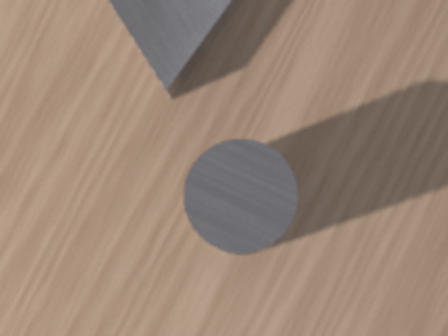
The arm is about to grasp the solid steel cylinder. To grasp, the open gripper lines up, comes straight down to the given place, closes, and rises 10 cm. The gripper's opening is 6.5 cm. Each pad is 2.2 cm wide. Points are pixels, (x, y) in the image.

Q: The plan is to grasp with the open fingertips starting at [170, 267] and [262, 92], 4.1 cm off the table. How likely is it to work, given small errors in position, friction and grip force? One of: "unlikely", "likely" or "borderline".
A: borderline
